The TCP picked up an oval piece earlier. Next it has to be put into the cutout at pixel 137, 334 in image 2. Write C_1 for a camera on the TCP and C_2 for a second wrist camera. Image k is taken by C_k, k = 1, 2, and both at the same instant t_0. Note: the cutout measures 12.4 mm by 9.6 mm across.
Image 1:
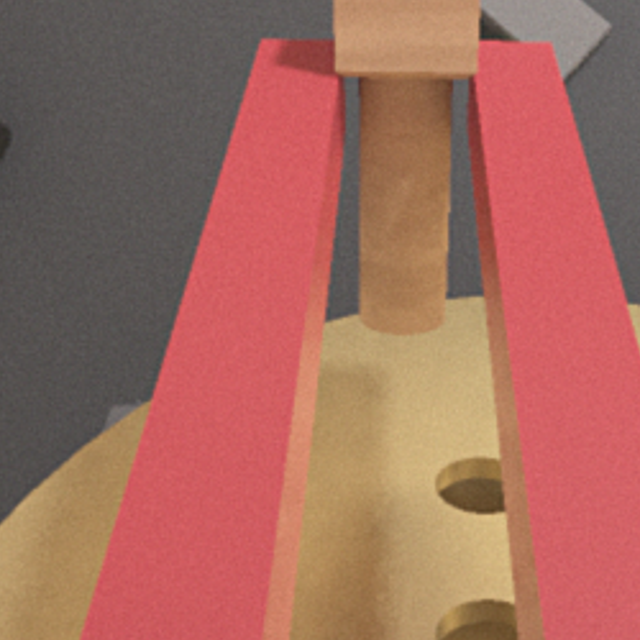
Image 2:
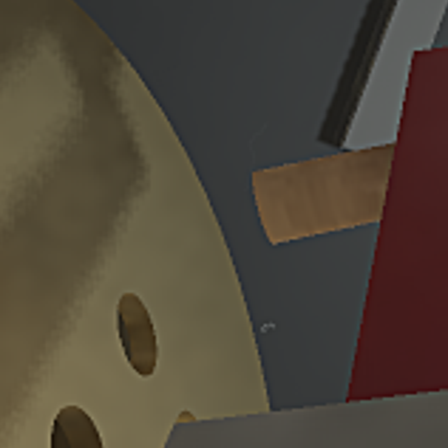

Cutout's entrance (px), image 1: (483, 484)
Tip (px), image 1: (402, 317)
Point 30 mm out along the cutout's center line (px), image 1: (494, 290)
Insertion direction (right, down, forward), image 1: [-0.02, 0.89, 0.46]
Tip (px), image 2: (263, 208)
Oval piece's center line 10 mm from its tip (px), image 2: (335, 192)
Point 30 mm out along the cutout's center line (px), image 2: (358, 296)
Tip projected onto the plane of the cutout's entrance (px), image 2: (130, 230)
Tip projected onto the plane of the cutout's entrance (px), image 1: (401, 429)
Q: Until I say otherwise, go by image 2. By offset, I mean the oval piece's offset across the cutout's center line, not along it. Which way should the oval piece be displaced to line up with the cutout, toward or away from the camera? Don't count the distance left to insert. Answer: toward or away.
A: toward
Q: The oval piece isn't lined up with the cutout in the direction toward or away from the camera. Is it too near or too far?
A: Too far
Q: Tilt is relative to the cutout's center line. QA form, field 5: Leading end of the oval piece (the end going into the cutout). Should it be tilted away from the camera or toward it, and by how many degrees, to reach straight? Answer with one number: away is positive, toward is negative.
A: 5°
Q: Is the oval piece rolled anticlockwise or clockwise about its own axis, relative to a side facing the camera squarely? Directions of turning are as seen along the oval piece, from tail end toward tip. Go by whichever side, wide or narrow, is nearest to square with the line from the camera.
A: Anticlockwise
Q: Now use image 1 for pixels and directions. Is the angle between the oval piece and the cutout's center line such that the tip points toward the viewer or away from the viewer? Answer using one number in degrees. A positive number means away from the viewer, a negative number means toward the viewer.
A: -6
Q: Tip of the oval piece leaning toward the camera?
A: Yes
